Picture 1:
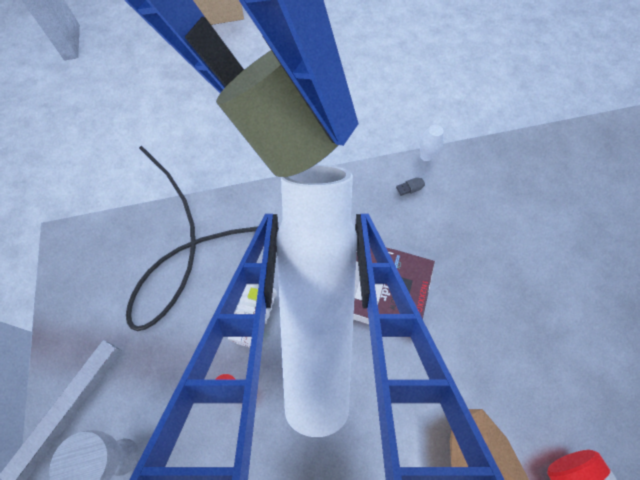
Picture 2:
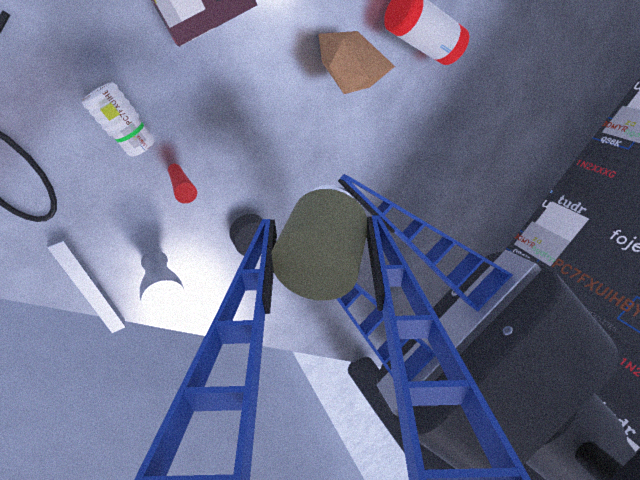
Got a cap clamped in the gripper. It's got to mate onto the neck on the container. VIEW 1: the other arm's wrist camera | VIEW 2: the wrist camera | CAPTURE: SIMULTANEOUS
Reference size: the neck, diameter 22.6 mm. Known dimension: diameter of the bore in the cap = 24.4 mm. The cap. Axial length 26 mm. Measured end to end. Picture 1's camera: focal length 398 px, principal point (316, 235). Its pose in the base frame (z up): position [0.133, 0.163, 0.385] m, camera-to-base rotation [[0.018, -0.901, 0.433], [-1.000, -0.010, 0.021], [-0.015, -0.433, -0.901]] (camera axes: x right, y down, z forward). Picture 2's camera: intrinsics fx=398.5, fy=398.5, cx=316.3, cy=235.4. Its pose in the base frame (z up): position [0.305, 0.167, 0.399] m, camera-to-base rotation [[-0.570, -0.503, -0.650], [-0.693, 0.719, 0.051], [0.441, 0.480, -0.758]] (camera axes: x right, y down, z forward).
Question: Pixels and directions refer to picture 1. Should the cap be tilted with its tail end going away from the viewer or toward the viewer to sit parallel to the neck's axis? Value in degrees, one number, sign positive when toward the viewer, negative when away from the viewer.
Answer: -13

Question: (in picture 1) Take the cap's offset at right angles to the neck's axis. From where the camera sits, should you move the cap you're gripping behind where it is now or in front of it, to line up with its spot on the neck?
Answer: Behind

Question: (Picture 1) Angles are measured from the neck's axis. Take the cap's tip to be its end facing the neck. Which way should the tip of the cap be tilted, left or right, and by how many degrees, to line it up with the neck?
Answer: Left, 32 degrees
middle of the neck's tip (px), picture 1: (316, 174)
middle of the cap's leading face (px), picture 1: (310, 145)
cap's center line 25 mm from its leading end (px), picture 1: (259, 73)
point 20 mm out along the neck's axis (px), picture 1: (316, 108)
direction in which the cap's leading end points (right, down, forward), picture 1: [0.53, 0.66, 0.54]
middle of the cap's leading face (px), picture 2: (329, 222)
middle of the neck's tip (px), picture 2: (331, 216)
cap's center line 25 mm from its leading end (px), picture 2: (314, 265)
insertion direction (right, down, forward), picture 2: [0.01, -0.06, 1.00]
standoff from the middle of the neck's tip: 9 mm
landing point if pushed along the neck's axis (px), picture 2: (329, 221)
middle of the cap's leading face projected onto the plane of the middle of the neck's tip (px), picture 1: (310, 175)
